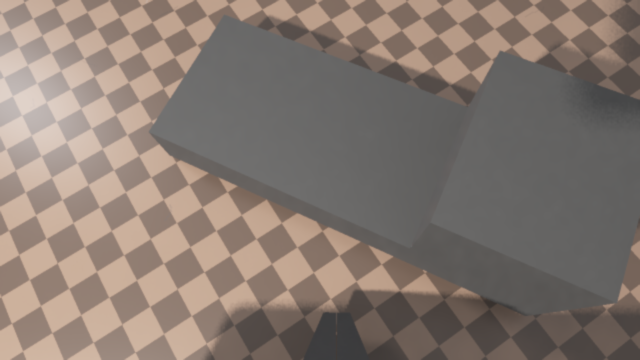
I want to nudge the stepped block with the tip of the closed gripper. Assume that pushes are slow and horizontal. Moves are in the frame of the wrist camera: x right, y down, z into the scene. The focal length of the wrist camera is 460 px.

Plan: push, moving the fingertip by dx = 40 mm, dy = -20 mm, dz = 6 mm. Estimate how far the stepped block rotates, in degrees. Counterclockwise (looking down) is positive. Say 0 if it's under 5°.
14
